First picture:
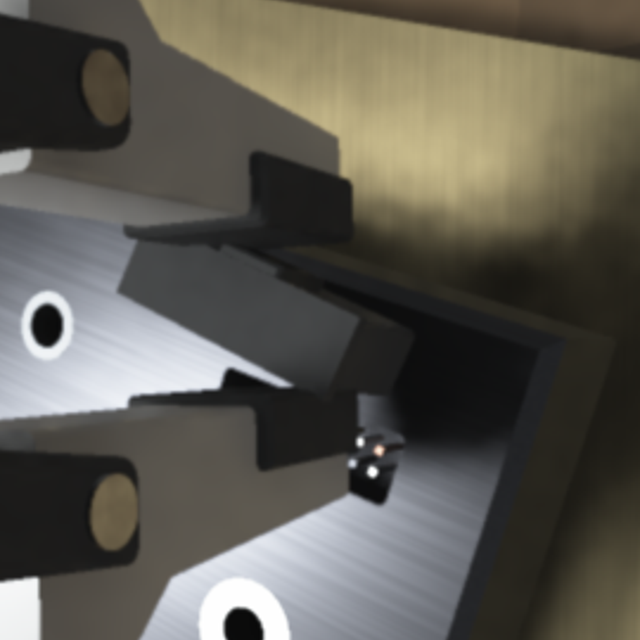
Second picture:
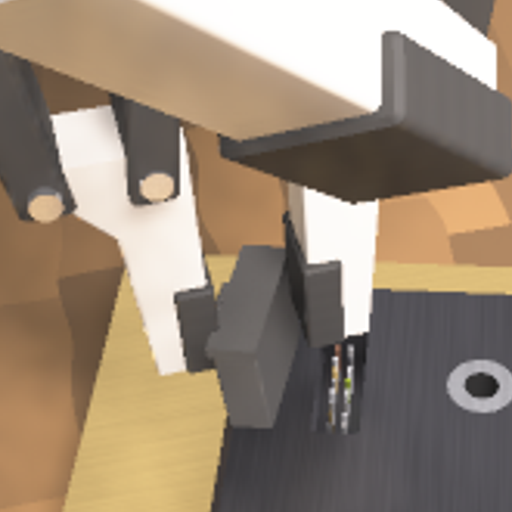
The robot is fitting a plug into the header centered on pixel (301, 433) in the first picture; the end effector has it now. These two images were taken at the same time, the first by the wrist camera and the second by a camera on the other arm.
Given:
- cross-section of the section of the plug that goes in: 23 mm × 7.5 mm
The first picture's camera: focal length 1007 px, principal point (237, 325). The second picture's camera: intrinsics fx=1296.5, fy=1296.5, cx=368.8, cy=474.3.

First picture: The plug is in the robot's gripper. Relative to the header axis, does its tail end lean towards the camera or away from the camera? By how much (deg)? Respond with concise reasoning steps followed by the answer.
Leading end at (311, 321)
10 mm back along its center line: (270, 312)
If it were straight, that would be at (264, 319)
The difference has a component of 6.4 px towards the camera
At about 8.65 px/mm, that's 6.4 / 8.65 = 0.7 mm
Its tail end leans asin(0.7 / 10) = 4° that way, so its leading end points away from the camera
Answer: 4 deg towards

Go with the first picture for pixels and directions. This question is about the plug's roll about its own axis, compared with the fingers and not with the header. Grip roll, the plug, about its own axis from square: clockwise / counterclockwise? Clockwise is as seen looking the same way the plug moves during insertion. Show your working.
Across its leading end, its midline runs from (297, 352) to (325, 289)
Square in the fingers, that would run from (311, 355) to (311, 287)
So it's rolled about 26° clockwise
Answer: Clockwise

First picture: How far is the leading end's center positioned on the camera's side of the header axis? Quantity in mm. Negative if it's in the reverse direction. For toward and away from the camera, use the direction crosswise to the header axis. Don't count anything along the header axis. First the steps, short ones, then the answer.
The first picture: leading end at (311, 321), header at (301, 433)
The second picture: leading end at (266, 378), header at (340, 379)
Let g be the gap along the axis, d the offset away from the first picture's camera, and s the offset downward in the first picture
s ≈ -12.2 mm
In the first picture it looks -3.0 mm out along the axis: 0.48 g + 0.87 d + 0.1 s = -3.0
In the second picture it looks 0.7 mm out along the axis: 0.66 g - 0.72 d + 0.21 s = 0.7
Solving: g = 1.7 mm, d = -3.0 mm
Answer: 3.0

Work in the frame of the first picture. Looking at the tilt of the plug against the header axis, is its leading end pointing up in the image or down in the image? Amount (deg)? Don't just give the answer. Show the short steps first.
Leading end at (311, 321)
10 mm back along its center line: (270, 312)
If it were straight, that would be at (264, 319)
The difference has a component of 6.0 px up in the image
At about 9.96 px/mm, that's 6.0 / 9.96 = 0.6 mm
Its tail end leans asin(0.6 / 10) = 3° that way, so its leading end points down in the image
Answer: 3 deg down

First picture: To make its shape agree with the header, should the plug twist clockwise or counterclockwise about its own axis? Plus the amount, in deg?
6 deg counterclockwise

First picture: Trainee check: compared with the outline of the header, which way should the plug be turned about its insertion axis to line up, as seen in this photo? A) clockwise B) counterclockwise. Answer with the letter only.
B
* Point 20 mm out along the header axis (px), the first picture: (200, 449)
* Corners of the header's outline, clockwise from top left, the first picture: (225, 364), (406, 437), (384, 509), (207, 430)
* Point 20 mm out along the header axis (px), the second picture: (336, 296)
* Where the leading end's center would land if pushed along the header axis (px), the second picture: (266, 384)
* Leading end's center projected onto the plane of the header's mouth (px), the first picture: (318, 321)
